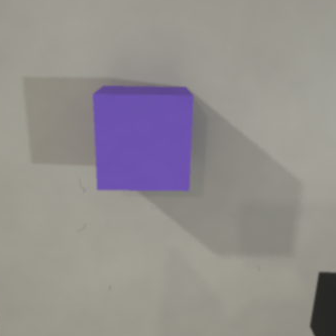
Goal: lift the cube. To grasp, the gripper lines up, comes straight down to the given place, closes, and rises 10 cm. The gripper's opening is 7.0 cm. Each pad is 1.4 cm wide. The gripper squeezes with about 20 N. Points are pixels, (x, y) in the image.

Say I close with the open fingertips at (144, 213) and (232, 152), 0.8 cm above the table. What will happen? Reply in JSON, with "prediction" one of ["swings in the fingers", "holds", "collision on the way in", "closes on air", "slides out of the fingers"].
{"prediction": "slides out of the fingers"}
